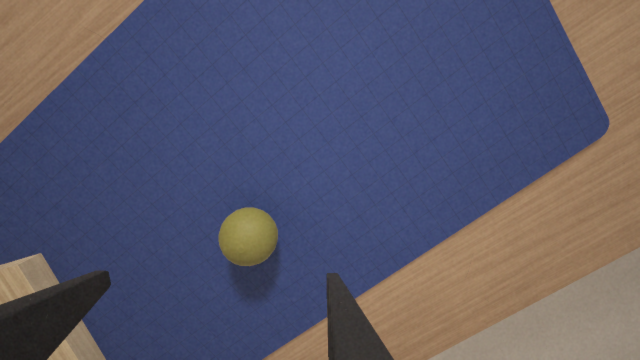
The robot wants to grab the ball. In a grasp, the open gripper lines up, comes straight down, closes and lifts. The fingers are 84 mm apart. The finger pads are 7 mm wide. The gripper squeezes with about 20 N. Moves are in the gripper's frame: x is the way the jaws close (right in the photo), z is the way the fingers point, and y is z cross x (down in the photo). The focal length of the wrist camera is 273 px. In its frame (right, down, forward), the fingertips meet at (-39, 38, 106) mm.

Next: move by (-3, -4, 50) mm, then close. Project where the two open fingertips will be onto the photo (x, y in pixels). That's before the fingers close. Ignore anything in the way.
(170, 218) and (319, 219)

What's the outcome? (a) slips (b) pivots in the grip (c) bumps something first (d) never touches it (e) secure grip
a

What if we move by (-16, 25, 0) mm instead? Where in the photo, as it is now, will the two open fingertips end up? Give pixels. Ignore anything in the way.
(81, 331) and (287, 333)

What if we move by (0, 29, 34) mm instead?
(166, 288) and (323, 290)
